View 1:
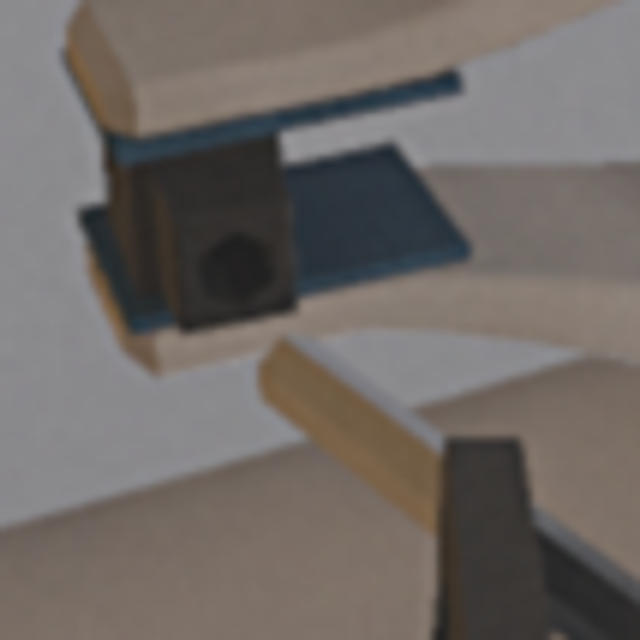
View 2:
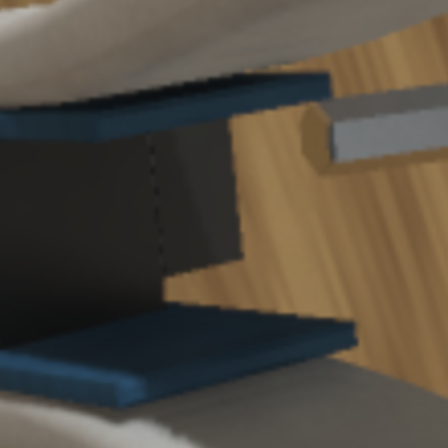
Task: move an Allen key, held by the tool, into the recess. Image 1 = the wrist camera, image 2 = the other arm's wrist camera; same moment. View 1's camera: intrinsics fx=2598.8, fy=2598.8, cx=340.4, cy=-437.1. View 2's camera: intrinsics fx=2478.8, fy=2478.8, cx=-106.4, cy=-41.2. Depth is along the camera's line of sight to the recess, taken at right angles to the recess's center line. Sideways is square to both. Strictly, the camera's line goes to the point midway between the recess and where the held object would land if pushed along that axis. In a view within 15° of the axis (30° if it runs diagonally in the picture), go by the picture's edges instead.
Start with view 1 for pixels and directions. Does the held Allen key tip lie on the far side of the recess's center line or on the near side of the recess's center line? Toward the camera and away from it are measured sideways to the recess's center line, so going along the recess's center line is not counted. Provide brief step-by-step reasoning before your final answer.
View 1: tip at (283,366), recess at (237,269)
View 2: tip at (314,139), recess at (191,181)
Let g be the gap along the axis, d the offset away from view 1's camera, and s the offset to the right in view 1
s ≈ 0.1 mm
In view 1 it looks 7.1 mm out along the axis: 0.54 g + 0.84 d = 7.1
In view 2 it looks -1.0 mm across the axis (down is positive): -0.89 d + 0.46 s = -1.0
Solving: g = 11.3 mm, d = 1.2 mm
So: Far side

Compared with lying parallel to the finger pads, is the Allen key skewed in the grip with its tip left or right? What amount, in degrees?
Left, 35 deg

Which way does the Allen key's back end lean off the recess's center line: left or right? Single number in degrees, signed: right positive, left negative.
19
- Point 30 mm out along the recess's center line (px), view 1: (350,515)
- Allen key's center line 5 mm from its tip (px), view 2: (380,130)
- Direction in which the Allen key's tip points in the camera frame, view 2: [-0.95, 0.10, -0.30]
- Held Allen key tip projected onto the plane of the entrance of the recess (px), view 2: (194,164)
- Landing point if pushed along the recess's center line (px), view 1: (244,281)

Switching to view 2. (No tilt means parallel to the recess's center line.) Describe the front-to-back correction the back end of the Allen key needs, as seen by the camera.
Leaning away from the camera
